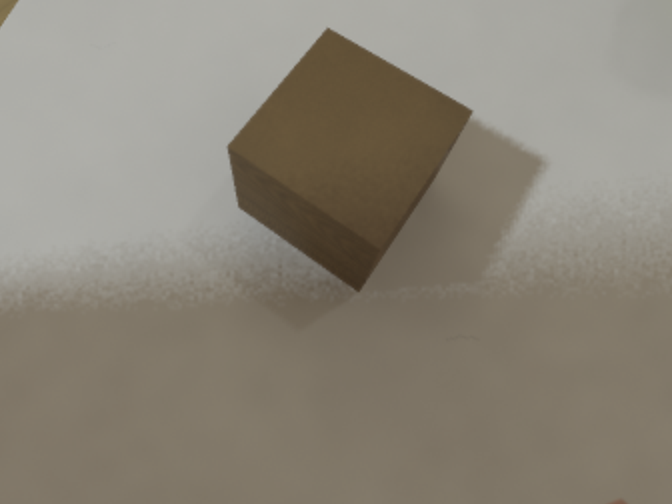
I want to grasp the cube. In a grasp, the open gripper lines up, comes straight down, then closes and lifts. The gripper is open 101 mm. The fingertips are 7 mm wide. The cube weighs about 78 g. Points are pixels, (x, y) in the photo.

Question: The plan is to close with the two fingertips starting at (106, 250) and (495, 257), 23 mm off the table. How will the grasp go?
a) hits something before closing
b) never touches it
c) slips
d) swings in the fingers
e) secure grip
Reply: c
